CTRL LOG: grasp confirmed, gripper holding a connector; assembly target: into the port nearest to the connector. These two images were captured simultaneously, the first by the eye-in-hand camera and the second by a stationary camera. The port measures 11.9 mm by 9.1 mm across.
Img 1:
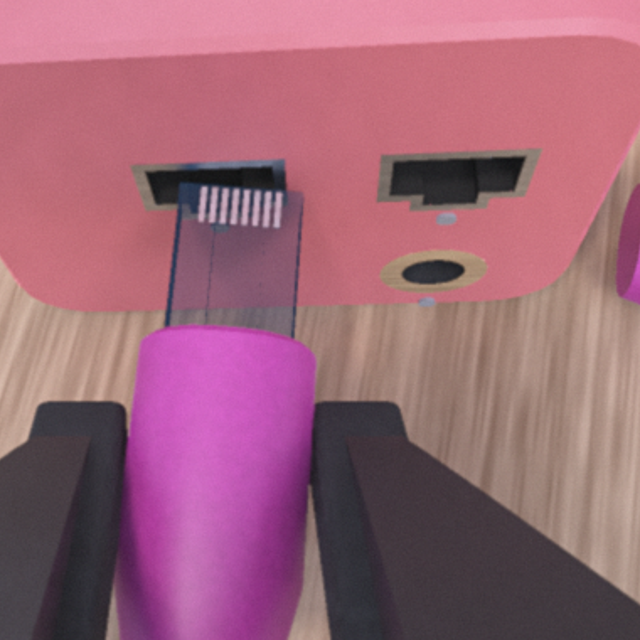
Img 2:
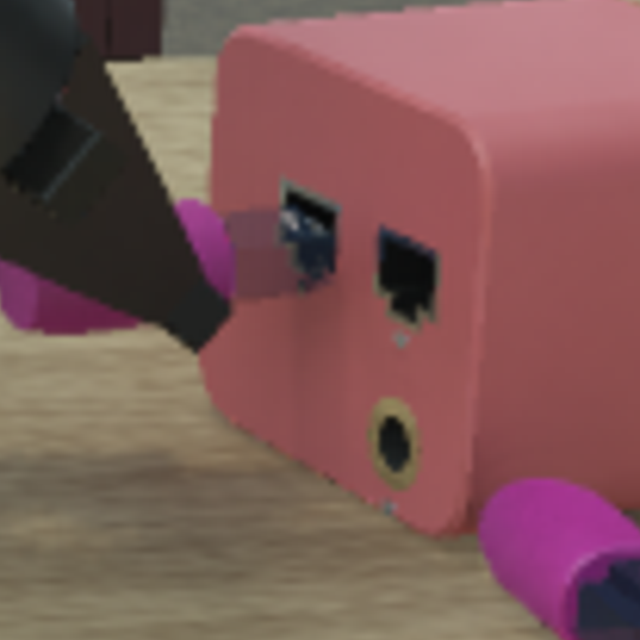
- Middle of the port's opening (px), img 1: (211, 185)
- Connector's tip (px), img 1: (241, 200)
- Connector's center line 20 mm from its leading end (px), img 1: (223, 402)
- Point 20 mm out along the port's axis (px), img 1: (209, 387)
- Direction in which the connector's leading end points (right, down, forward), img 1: [0.09, -0.93, 0.35]
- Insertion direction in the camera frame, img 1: [0.01, -0.92, 0.39]
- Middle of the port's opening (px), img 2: (308, 224)
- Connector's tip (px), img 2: (313, 244)
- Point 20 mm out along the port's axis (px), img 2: (173, 240)
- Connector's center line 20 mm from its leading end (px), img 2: (171, 262)
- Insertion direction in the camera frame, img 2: [0.91, -0.11, 0.40]
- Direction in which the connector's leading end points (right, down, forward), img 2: [0.94, -0.12, 0.31]
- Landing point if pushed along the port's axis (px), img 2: (318, 244)
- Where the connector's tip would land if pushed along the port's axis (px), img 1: (241, 193)
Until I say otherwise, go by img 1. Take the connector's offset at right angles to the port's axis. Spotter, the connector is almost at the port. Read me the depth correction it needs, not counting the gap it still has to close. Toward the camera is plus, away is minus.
+2 mm
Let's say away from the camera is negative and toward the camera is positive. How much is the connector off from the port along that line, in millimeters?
-2 mm
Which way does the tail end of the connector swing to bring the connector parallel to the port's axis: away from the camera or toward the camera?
Toward
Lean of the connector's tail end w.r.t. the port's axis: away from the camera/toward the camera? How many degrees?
2.5° away
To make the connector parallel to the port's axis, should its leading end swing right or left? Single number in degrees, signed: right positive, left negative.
-4.7
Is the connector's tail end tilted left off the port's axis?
Yes
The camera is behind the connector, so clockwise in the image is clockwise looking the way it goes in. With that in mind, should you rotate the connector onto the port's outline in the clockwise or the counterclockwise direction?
Rotate it in the counterclockwise direction.
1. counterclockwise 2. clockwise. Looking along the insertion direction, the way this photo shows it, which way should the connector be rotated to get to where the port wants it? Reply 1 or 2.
1
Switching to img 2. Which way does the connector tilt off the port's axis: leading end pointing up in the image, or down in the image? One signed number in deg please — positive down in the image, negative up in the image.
-0.3
